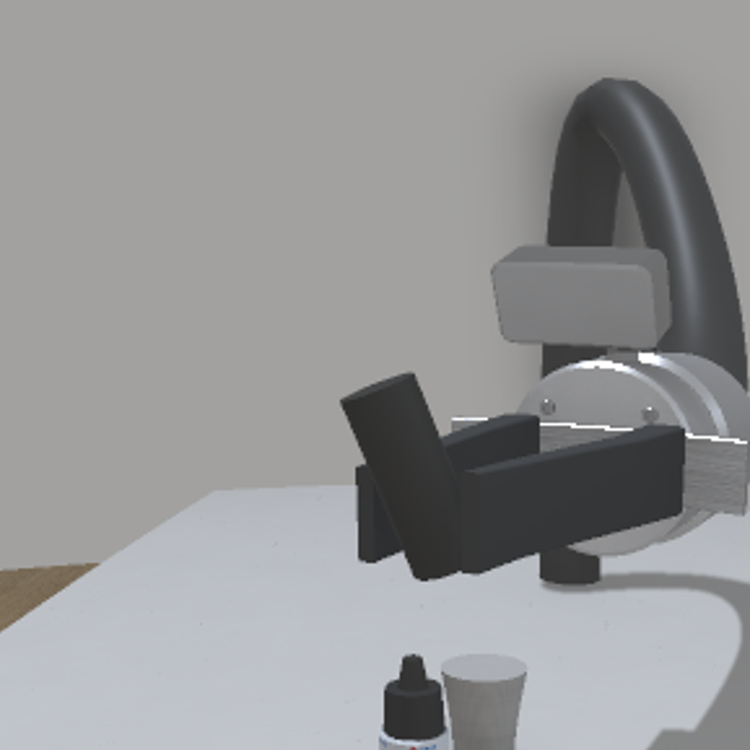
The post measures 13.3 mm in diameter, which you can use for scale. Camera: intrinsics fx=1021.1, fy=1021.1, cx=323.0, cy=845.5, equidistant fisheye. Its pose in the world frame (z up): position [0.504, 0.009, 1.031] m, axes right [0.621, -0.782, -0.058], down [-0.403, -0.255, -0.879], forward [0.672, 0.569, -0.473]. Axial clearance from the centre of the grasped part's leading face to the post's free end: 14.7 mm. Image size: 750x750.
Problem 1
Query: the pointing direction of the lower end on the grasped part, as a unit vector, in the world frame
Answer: [0.24, -0.24, -0.94]

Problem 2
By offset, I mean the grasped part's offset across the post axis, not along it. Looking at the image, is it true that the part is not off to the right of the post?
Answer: No

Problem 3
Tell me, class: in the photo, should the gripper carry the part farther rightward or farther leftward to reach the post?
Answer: It should carry it farther leftward.

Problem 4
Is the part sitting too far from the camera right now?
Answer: Yes

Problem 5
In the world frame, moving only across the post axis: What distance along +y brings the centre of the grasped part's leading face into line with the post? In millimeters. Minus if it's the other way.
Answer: -4.9

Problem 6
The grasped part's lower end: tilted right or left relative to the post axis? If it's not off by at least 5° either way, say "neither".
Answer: right

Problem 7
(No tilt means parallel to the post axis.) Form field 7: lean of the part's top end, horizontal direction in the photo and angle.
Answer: Left, 19°

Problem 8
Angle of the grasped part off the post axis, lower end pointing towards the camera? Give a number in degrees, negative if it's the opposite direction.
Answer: -4
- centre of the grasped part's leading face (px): [449, 564]
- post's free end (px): [412, 657]
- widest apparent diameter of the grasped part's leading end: 76 px
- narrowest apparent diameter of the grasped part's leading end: 21 px
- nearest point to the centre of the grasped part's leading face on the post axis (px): [410, 588]
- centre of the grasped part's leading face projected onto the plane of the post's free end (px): [450, 627]
